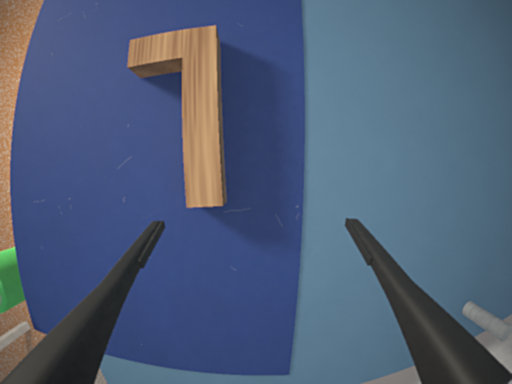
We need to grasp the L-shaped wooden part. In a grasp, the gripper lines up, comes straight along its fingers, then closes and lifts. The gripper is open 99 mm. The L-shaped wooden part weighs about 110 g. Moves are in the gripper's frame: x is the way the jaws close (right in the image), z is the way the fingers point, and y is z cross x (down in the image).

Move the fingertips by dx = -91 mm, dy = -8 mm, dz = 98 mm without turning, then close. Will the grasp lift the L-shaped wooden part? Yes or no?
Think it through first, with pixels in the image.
Open fingertips: (109, 163) and (206, 158)
Their height above the table: 11 mm
Way in: a finger hits the L-shaped wooden part at (204, 168).
Answer: No
